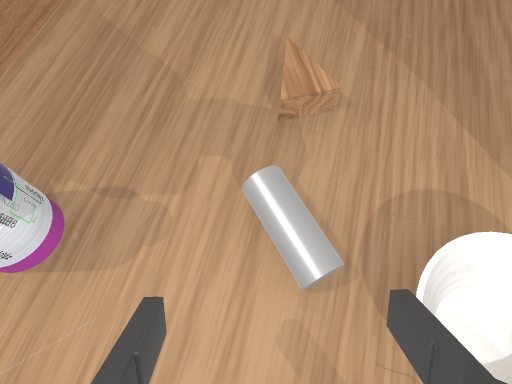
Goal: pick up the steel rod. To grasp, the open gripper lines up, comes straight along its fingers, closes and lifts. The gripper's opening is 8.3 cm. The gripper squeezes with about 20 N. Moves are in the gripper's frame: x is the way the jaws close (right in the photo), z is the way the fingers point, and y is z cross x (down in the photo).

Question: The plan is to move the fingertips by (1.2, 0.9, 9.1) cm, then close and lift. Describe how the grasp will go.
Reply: It's held firmly, and lifts cleanly.

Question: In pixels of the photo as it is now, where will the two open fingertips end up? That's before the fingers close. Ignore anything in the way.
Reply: (218, 239) and (346, 236)

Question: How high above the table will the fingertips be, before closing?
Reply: 0.9 cm
